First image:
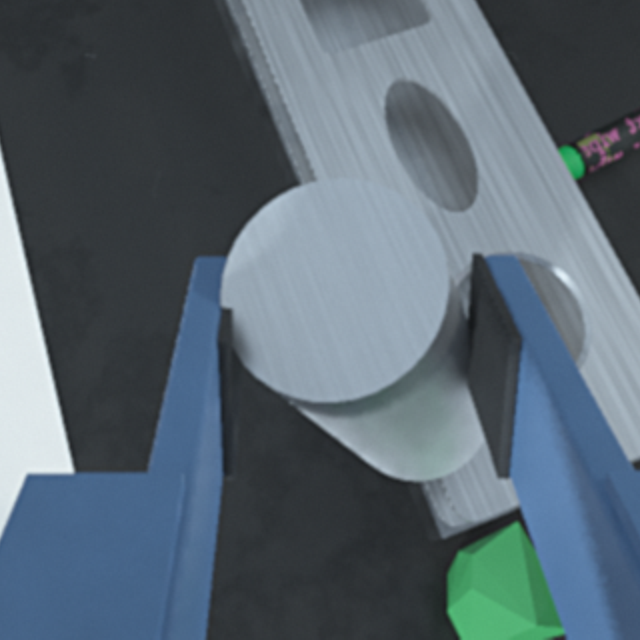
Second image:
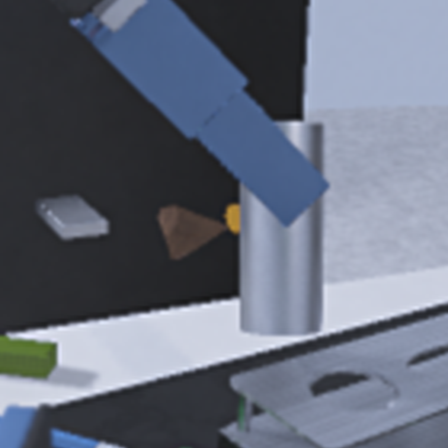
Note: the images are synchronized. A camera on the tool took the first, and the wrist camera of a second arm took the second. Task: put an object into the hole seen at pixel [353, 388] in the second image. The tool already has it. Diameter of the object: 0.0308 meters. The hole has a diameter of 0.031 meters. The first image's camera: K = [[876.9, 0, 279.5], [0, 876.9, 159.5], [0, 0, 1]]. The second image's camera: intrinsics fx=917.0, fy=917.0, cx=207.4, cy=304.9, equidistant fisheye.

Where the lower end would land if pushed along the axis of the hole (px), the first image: x=407, y=412
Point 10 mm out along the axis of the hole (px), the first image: x=528, y=309
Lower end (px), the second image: x=280, y=329
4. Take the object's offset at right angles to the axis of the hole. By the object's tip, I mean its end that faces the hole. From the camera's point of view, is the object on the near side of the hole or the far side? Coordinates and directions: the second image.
The far side.
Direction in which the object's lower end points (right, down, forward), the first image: [0.28, 0.44, 0.85]
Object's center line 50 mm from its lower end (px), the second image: x=282, y=194
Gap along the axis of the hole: 13 mm
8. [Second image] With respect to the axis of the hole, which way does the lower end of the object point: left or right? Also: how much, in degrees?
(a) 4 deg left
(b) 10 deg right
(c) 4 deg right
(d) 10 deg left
c
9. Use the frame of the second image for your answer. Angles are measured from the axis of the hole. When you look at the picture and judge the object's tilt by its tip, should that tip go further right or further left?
The tip should go further left.
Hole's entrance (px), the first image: x=517, y=321
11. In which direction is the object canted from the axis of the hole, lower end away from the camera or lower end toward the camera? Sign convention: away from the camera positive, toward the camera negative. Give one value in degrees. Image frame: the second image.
-15
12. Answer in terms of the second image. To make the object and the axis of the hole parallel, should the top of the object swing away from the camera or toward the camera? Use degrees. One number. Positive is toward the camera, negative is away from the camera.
+15
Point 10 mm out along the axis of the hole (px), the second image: x=356, y=363
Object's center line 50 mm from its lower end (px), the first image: x=368, y=336
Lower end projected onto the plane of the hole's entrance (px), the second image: x=278, y=360
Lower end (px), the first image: x=415, y=401
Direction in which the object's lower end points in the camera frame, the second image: [0.00, 0.99, 0.13]
